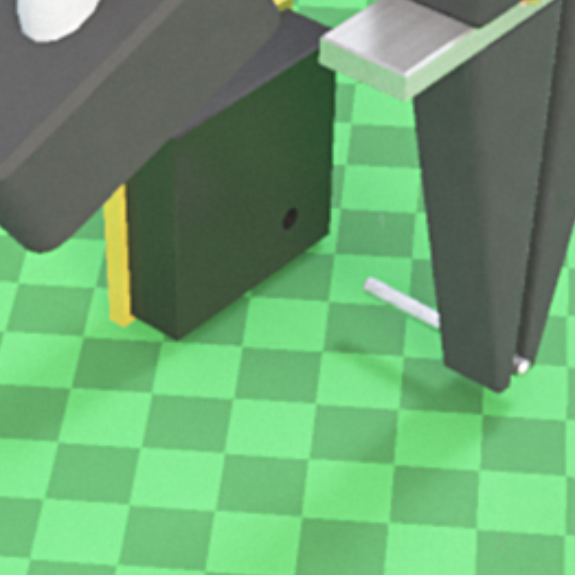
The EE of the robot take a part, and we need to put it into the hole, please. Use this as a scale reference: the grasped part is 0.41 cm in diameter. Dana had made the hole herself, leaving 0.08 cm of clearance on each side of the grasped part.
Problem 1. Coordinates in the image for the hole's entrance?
(290, 219)
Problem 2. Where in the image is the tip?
(366, 284)
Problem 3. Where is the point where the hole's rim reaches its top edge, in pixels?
(295, 208)
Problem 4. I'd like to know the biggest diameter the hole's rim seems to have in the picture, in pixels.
24
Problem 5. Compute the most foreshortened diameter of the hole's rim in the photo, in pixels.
12
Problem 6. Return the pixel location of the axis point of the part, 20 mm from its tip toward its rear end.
(432, 319)
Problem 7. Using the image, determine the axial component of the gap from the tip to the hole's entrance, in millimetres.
26.6
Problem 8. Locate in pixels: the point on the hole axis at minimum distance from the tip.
(375, 262)
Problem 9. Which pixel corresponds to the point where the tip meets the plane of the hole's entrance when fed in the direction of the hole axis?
(281, 240)
